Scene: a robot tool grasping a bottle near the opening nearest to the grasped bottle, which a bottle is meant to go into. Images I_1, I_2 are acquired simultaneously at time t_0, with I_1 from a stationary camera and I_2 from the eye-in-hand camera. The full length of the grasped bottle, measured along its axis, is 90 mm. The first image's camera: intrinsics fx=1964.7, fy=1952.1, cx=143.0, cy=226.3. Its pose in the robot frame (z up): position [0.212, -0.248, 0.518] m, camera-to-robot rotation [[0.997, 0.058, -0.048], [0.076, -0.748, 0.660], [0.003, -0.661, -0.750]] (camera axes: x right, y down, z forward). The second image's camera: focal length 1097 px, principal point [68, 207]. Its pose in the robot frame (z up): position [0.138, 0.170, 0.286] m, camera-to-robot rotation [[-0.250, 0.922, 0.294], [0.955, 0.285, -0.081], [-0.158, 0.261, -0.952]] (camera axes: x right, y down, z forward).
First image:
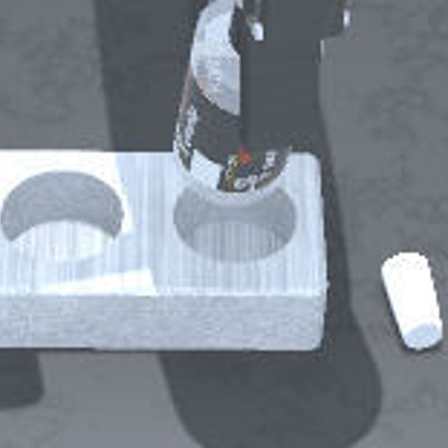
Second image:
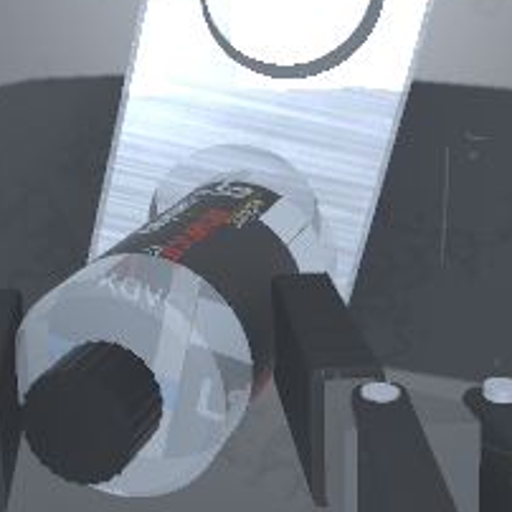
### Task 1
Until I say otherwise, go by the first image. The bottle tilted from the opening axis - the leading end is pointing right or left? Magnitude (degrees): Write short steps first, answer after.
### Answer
Leading end at [229, 157]
20 mm back along its center line: [236, 128]
If it were straight, that would be at [231, 114]
The difference has a component of 5.8 px right
At about 3.16 px/mm, that's 5.8 / 3.16 = 1.8 mm
Its back end leans asin(1.8 / 20) = 5° that way, so its leading end points left
=> left, 5°

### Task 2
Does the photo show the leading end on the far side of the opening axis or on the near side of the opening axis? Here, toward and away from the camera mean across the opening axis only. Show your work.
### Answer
The first image: leading end at [229, 157], opening at [235, 216]
The second image: leading end at [254, 251], opening at [233, 227]
Let g be the gap along the axis, d the offset away from the first image's camera, and s the offset to the right in the first image
s ≈ -3.0 mm
In the first image it looks 19.3 mm out along the axis: 0.67 g + 0.75 d = 19.3
In the second image it looks 4.8 mm across the axis (right is positive): 0.97 d - 0.23 s = 4.8
Solving: g = 24.1 mm, d = 4.2 mm
=> far side

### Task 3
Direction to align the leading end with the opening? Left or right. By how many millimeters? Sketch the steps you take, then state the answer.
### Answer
Leading end at [229, 157], opening at [235, 216]
Gap along the axis ≈ 24.2 mm
Pushed straight in, it lands at [226, 206]
Its miss has a component of 9.0 px left
Scale that way ≈ 3.0 px/mm
Offset = 9.0 / 3.0 = 3.0 mm
=> right, 3.0 mm

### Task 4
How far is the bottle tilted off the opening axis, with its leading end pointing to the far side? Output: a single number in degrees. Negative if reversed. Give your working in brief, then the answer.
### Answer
If it were straight, the bottle would be seen about 44° from end-on
It's seen about 28° from end-on
Its back end leans 44 - 28 = 16° to the near side, so its leading end points to the far side
=> 16
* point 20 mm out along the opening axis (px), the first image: [237, 175]
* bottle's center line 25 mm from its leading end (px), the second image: [217, 287]
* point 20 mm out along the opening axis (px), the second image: [231, 252]
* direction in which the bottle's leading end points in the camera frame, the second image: [0.44, -0.26, 0.86]
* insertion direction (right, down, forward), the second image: [0.16, -0.26, 0.95]
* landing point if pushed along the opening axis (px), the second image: [253, 220]
